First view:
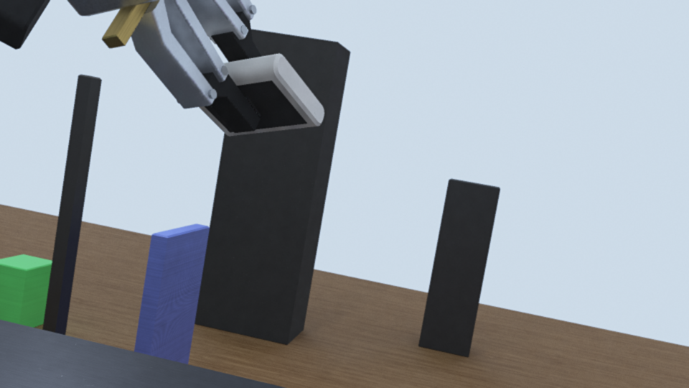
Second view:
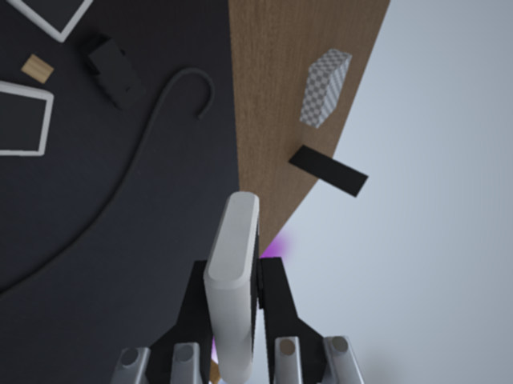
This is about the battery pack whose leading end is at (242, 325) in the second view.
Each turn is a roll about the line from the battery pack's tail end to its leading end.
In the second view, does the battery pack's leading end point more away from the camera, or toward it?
away
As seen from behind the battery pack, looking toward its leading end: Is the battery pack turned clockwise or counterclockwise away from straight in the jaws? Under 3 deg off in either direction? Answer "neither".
clockwise
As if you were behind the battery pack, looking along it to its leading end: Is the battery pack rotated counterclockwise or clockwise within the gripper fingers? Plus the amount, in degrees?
8 deg clockwise
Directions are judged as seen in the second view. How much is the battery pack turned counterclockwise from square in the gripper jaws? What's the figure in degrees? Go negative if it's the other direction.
-8
